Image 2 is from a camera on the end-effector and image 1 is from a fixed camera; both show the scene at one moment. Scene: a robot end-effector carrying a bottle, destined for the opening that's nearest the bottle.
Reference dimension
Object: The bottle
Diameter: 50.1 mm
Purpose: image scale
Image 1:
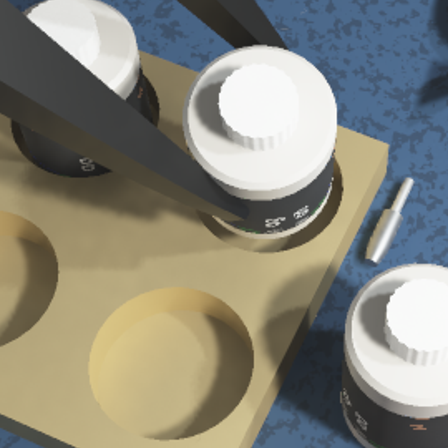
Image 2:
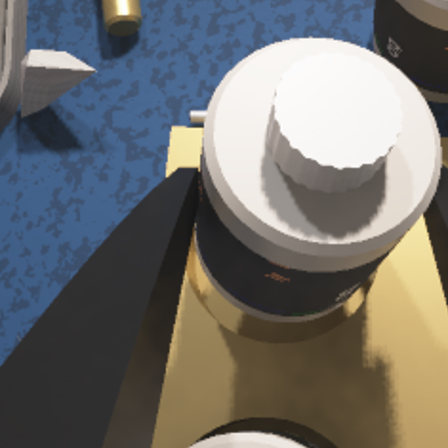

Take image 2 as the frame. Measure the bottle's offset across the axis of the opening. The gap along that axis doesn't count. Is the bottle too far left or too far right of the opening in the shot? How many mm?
Right, 2 mm
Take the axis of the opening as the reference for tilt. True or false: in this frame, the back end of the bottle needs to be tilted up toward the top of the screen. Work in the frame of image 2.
False
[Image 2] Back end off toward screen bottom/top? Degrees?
Toward screen top, 5°
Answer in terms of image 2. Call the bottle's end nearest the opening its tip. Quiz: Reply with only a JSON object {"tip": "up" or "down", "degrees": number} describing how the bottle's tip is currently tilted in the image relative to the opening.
{"tip": "down", "degrees": 5}
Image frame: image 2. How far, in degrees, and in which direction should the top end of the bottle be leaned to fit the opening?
12° to the left
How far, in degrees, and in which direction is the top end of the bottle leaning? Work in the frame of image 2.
12° to the right
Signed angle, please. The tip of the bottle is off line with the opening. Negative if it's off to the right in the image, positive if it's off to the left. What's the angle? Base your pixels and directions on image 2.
12°
